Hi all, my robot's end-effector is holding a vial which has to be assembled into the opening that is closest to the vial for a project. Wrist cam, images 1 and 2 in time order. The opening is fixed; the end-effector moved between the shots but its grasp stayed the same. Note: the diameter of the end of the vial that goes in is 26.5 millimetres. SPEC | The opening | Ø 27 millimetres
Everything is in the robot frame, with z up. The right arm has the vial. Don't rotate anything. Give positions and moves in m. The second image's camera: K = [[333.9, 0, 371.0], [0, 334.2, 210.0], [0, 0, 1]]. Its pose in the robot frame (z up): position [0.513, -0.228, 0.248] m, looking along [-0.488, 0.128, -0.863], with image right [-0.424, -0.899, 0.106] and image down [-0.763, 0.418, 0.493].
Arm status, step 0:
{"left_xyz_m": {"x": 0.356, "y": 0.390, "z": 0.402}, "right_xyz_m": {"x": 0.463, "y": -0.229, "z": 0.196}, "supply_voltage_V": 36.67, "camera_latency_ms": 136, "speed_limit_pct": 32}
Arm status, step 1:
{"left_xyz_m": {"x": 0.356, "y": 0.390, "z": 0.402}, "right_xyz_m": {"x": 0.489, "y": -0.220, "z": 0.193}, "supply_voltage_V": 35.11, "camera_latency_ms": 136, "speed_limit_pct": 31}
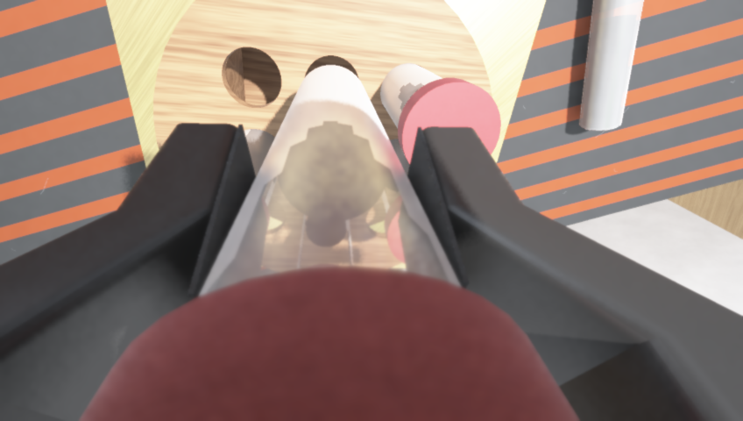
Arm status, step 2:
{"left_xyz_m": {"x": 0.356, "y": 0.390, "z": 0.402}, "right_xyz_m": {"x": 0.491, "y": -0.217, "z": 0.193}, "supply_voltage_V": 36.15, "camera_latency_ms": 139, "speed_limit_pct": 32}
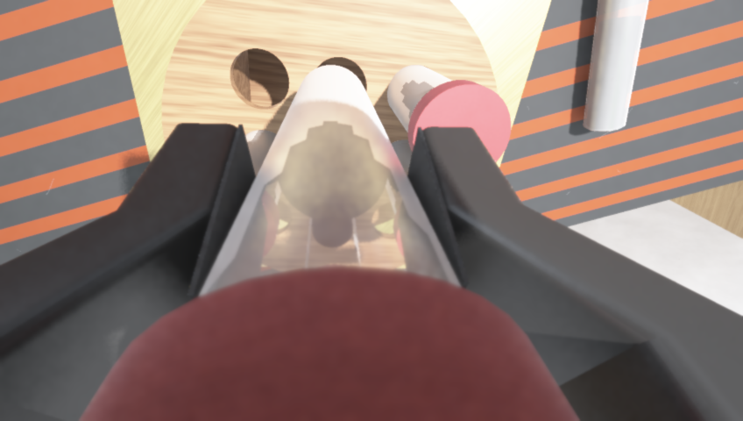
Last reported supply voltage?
36.15 V
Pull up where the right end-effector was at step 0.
{"x": 0.463, "y": -0.229, "z": 0.196}
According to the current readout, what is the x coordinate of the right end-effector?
0.491
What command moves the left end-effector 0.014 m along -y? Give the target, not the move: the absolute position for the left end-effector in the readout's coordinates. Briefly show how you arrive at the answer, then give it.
Now at {"x": 0.356, "y": 0.390, "z": 0.402}
Move by {"x": 0.000, "y": -0.014, "z": 0.000}
x: 0.356 + 0.000 = 0.356
y: 0.390 - 0.014 = 0.376
z: 0.402 + 0.000 = 0.402
Answer: {"x": 0.356, "y": 0.376, "z": 0.402}
